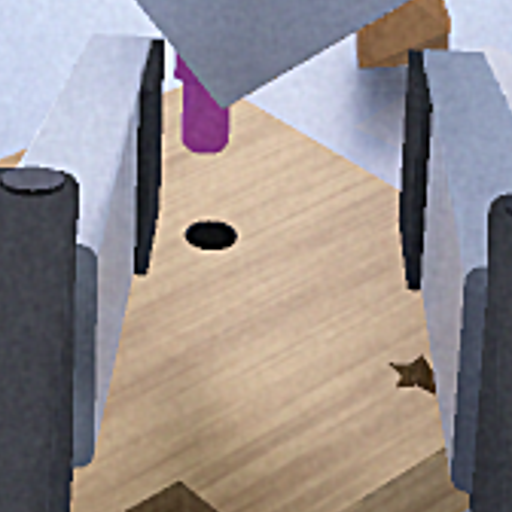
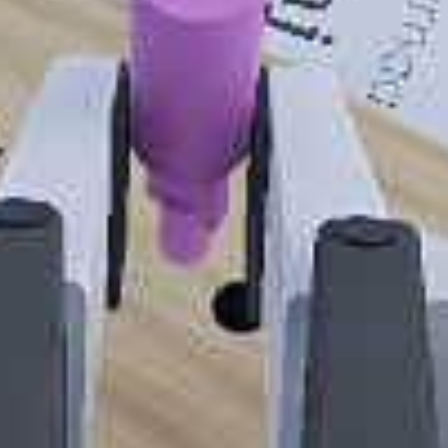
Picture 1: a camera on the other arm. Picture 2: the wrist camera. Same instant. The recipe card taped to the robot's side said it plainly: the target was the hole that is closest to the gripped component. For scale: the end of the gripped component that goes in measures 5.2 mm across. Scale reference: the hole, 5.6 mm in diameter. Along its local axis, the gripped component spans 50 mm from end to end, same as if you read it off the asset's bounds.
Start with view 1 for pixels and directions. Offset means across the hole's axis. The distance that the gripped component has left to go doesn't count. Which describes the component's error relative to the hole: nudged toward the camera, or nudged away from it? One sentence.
It's nudged toward the camera.

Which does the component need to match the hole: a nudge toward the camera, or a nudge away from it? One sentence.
It needs a nudge away from the camera.

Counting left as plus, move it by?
-1.1 mm

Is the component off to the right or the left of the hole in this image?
The left
